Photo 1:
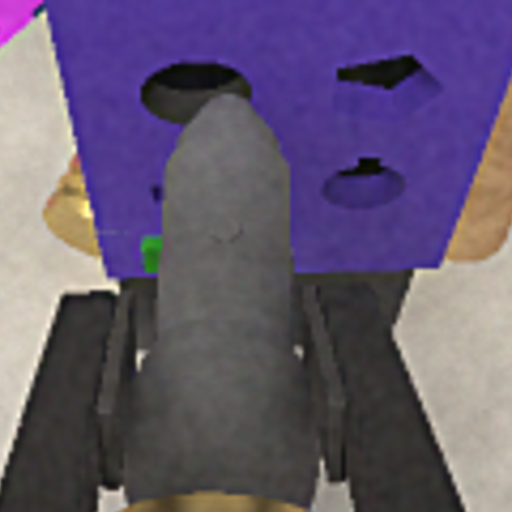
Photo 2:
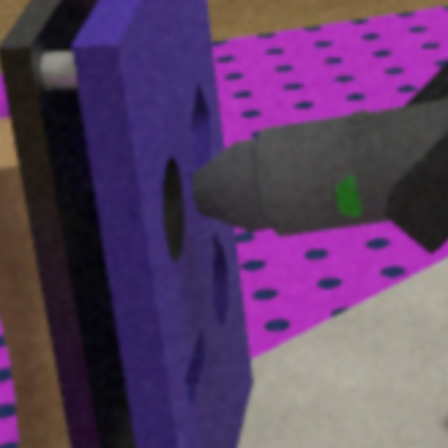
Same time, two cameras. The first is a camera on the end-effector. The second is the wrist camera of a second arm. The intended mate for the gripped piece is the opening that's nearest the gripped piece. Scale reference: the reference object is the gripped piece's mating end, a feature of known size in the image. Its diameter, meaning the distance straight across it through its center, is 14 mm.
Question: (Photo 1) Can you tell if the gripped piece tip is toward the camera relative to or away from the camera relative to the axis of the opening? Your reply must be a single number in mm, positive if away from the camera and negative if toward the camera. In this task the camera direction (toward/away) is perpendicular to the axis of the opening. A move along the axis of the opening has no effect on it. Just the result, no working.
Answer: 0
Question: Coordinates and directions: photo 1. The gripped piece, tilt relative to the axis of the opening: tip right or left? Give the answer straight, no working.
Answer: Right
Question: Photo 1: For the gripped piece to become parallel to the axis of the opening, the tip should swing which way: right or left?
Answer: Left
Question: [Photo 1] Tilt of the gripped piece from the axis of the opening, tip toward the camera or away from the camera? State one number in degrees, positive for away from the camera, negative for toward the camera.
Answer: 8
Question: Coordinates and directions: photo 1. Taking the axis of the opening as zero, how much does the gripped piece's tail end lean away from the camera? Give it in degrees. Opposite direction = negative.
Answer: -8
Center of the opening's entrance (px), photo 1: (195, 94)
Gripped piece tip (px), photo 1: (228, 110)
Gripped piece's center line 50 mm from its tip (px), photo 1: (220, 432)
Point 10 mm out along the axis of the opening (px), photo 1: (197, 153)
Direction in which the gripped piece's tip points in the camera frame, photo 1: [0.05, -0.85, 0.53]
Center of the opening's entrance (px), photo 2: (173, 209)
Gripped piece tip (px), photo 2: (199, 193)
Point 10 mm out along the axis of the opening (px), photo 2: (239, 207)
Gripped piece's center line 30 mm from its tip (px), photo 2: (390, 165)
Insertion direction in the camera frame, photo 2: [-0.99, 0.03, 0.10]
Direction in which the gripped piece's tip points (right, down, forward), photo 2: [-0.97, 0.13, 0.21]
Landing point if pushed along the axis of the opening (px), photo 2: (178, 194)
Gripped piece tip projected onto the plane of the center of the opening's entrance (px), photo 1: (227, 92)
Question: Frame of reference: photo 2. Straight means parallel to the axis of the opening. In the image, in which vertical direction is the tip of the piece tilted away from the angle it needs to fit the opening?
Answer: Down
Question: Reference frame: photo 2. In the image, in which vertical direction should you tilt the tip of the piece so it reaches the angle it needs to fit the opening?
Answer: Up
